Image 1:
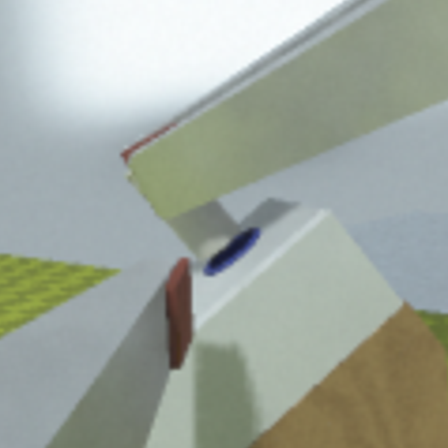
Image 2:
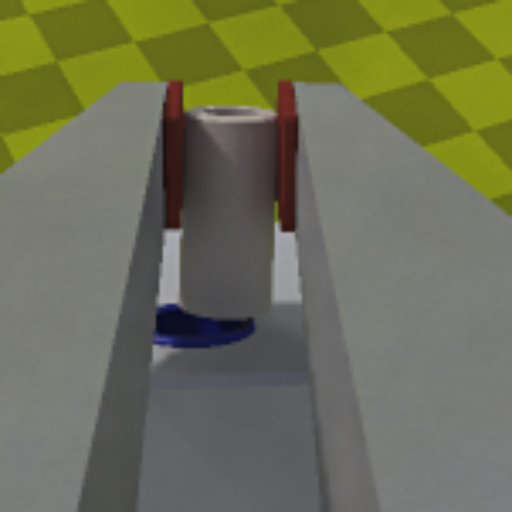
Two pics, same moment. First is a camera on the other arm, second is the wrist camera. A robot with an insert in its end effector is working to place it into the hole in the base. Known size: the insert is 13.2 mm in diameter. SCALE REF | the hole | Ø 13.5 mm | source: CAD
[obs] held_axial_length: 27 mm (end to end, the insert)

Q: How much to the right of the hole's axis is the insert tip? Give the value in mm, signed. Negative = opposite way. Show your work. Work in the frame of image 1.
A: Leading end at (219, 243), hole at (230, 249)
Gap along the axis ≈ 1.9 mm
Pushed straight in, it lands at (224, 249)
Its miss has a component of 4.8 px to the left
Scale that way ≈ 4.08 px/mm
Offset = 4.8 / 4.08 = 1.2 mm
Answer: -1.2

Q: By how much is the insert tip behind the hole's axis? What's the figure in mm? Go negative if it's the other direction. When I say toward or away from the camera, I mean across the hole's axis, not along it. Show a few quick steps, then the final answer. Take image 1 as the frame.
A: Image 1: leading end at (219, 243), hole at (230, 249)
Image 2: leading end at (225, 304), hole at (192, 320)
Let g be the gap along the axis, d the offset away from image 1's camera, and s the offset to the right in image 1
s ≈ -1.2 mm
In image 1 it looks 2.9 mm out along the axis: 0.97 g + 0.23 d = 2.9
In image 2 it looks 4.6 mm across the axis (right is positive): 1.0 d - 0.04 s = 4.6
Solving: g = 1.9 mm, d = 4.6 mm
Answer: 4.6
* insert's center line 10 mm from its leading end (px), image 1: (193, 213)
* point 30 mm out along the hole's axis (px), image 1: (149, 154)
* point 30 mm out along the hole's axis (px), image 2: (192, 107)
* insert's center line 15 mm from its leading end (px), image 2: (229, 200)
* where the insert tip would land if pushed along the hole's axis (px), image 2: (225, 317)

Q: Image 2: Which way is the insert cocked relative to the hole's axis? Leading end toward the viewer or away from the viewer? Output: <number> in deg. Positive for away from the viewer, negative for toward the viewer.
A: 0

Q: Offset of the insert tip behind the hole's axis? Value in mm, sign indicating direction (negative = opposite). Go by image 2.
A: 1.1
